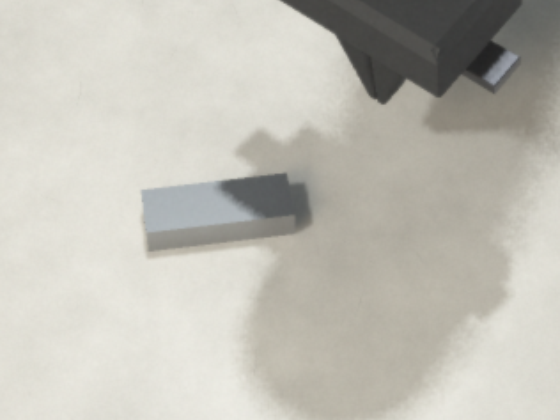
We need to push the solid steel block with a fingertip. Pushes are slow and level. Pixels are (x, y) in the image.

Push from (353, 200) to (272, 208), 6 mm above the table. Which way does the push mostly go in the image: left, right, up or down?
left

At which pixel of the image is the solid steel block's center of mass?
(217, 212)

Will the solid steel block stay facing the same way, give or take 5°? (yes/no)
yes
